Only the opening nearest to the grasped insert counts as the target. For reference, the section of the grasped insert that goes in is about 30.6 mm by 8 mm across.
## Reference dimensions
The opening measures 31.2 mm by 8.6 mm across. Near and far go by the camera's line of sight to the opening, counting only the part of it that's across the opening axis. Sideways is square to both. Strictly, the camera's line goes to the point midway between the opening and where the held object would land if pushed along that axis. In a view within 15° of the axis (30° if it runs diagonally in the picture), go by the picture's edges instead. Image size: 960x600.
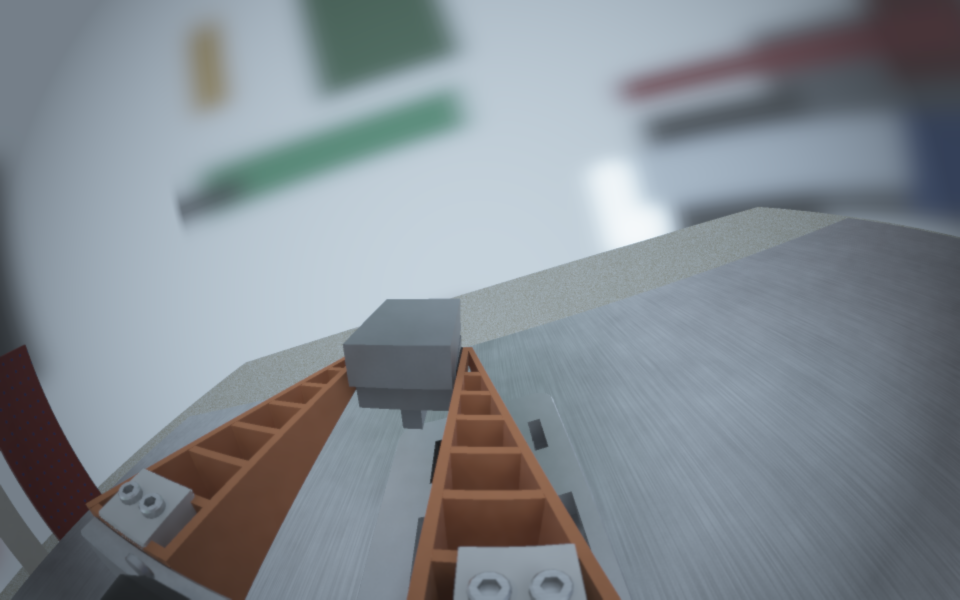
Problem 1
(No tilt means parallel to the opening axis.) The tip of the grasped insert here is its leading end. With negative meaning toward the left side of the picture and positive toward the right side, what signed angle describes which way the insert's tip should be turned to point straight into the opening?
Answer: +16°
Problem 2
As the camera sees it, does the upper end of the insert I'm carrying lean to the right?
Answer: Yes
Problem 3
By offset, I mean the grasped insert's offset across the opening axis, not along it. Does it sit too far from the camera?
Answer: Yes.
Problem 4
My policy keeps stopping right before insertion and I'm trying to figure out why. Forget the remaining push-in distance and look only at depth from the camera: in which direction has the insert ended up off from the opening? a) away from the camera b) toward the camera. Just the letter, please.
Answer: a
